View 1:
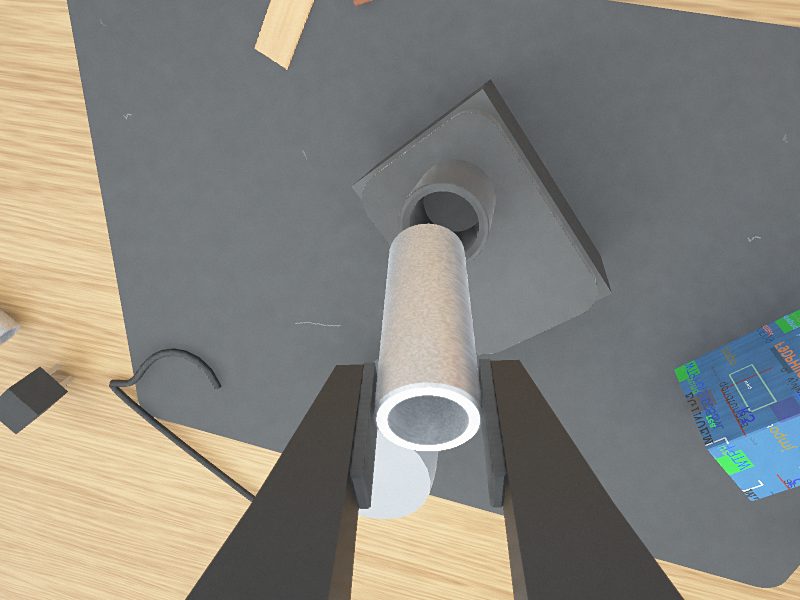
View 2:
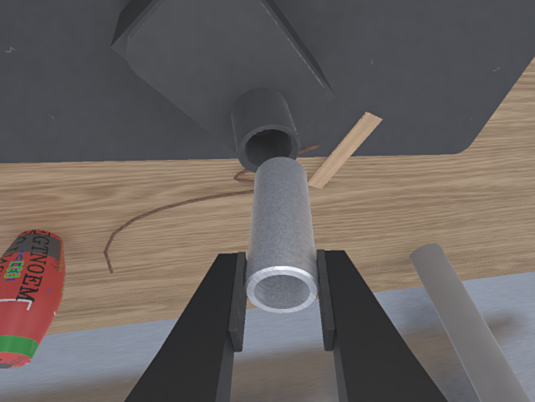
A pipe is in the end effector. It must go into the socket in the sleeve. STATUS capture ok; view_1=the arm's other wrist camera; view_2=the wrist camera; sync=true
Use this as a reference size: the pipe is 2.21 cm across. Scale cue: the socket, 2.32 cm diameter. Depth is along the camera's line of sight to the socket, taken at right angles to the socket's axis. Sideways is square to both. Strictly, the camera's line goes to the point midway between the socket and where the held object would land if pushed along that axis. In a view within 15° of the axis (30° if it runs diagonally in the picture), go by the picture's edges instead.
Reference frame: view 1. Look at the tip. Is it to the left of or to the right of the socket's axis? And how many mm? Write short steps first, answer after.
Tip at [426, 256], socket at [442, 227]
Gap along the axis ≈ 19.9 mm
Pushed straight in, it lands at [438, 232]
Its miss has a component of 2.5 px to the left
Scale that way ≈ 3.06 px/mm
Offset = 2.5 / 3.06 = 0.8 mm
So: 0.8 mm left

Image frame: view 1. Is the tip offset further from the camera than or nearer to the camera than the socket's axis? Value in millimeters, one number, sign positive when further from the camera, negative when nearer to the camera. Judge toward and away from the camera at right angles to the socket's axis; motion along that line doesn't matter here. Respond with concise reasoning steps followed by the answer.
View 1: tip at [426, 256], socket at [442, 227]
View 2: tip at [280, 179], socket at [269, 151]
Let g be the gap along the axis, d the offset away from view 1's camera, and s the offset to the right in view 1
s ≈ -0.8 mm
In view 1 it looks 9.4 mm out along the axis: 0.38 g + 0.93 d + 0.01 s = 9.4
In view 2 it looks 12.4 mm out along the axis: 0.67 g - 0.63 d - 0.39 s = 12.4
Solving: g = 19.9 mm, d = 2.0 mm
So: 2.0

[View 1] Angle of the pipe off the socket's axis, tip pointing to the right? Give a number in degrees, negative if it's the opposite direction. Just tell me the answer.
-14

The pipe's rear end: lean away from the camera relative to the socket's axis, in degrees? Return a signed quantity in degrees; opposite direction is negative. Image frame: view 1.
6

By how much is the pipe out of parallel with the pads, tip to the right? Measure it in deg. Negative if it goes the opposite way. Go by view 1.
0
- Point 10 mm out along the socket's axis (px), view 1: [437, 239]
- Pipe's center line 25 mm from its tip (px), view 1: [427, 312]
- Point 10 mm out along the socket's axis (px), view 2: [273, 166]
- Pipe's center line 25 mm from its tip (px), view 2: [281, 218]
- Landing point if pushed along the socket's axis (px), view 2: [272, 148]
